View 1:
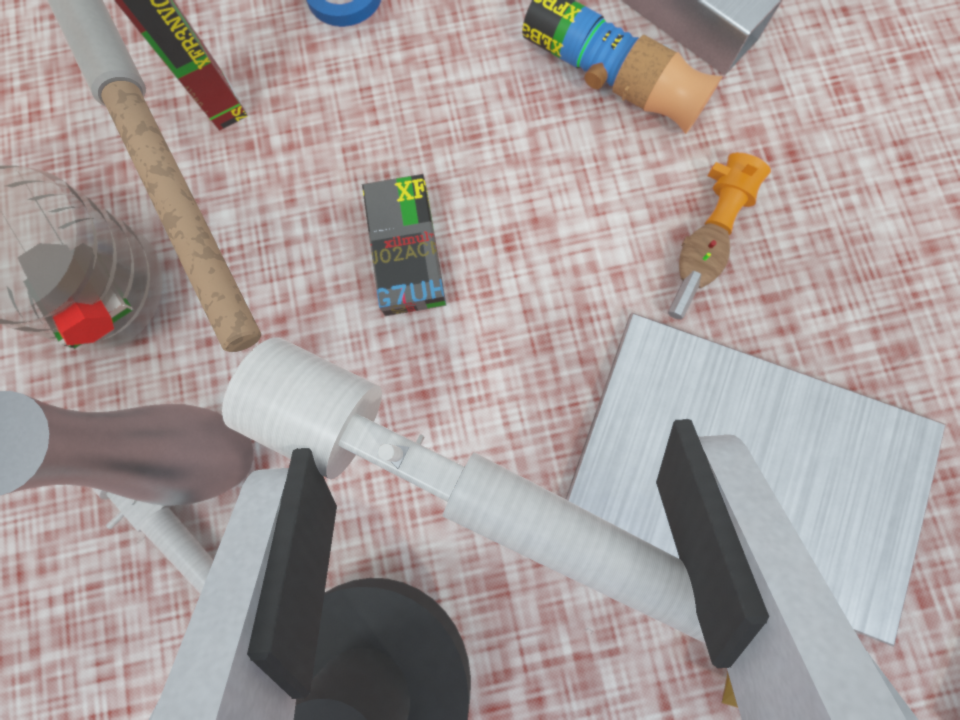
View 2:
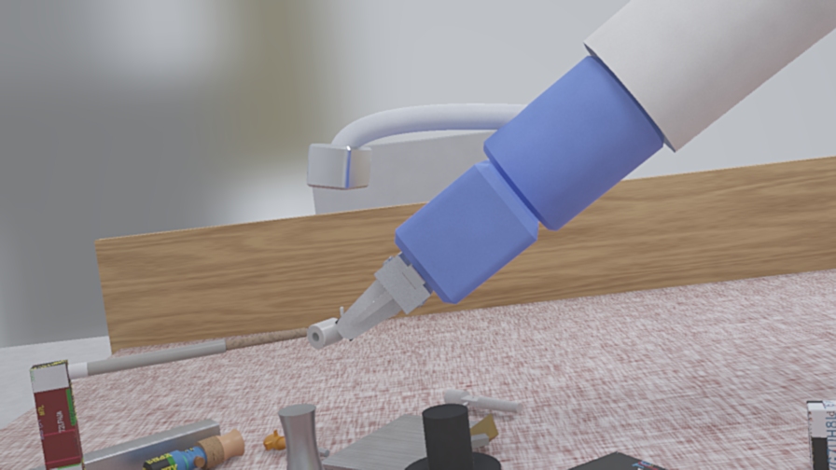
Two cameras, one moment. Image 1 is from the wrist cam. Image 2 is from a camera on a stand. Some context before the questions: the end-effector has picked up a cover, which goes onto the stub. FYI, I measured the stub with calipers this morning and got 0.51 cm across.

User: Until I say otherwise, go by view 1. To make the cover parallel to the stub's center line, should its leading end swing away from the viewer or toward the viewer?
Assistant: Toward
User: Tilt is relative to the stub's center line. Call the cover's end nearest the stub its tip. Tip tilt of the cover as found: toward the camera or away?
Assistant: As found, the tip is tilted 11.6° away from the camera.
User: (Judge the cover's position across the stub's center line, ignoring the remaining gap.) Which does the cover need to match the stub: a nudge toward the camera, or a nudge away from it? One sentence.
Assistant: It needs a nudge toward the camera.
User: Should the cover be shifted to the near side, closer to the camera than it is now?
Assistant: Yes
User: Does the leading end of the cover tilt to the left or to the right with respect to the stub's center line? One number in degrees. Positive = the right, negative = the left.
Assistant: -32.8
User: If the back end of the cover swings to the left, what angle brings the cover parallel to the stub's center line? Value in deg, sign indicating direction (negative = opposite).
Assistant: 32.8
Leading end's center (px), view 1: (255, 382)
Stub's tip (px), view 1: (243, 343)
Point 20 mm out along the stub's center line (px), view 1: (311, 481)
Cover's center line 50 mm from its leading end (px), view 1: (604, 557)
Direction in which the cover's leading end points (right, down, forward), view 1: [-0.90, -0.42, 0.12]
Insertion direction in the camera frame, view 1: [-0.49, -0.85, 0.18]
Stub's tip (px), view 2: (306, 332)
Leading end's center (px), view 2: (315, 337)
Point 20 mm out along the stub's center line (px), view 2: (343, 326)
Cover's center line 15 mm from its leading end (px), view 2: (335, 330)
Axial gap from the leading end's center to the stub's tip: 4.3 mm
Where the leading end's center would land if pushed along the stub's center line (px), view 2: (307, 338)
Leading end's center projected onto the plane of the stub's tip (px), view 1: (242, 354)
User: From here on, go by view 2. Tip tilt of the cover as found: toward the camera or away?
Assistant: As found, the tip is tilted 34.0° toward the camera.
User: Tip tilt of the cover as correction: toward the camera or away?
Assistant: As correction, the tip should be tilted 34.0° away from the camera.
